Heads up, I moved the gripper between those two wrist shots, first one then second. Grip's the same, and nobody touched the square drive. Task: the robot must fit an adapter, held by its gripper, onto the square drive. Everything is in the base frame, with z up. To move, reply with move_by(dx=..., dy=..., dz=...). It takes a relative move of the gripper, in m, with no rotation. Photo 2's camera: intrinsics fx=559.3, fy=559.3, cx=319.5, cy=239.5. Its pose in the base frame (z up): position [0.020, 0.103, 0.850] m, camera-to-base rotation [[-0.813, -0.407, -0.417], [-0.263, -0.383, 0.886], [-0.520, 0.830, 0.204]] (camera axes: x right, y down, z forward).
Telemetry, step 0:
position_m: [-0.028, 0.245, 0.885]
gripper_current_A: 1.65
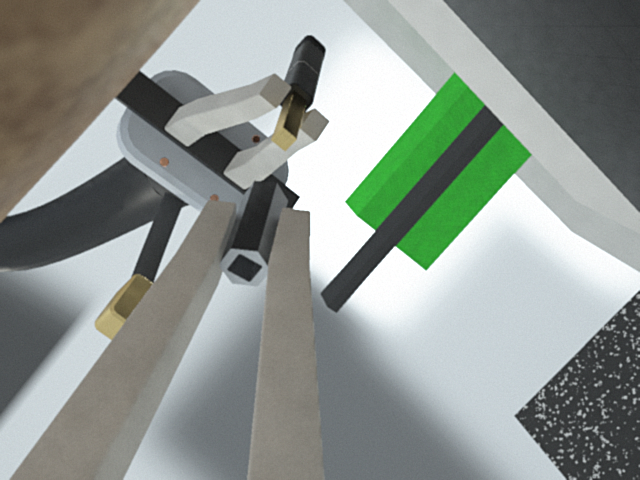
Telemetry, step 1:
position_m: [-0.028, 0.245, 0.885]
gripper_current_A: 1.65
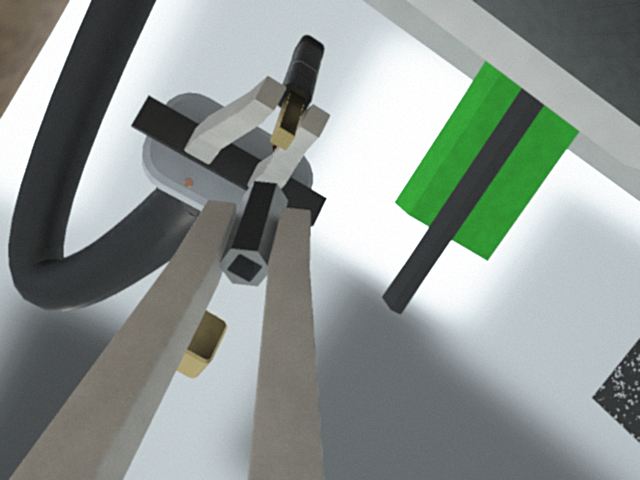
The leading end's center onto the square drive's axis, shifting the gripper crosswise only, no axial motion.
move_by(dx=0.001, dy=-0.001, dz=-0.003)
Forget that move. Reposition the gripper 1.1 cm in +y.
move_by(dx=0.000, dy=0.011, dz=0.000)
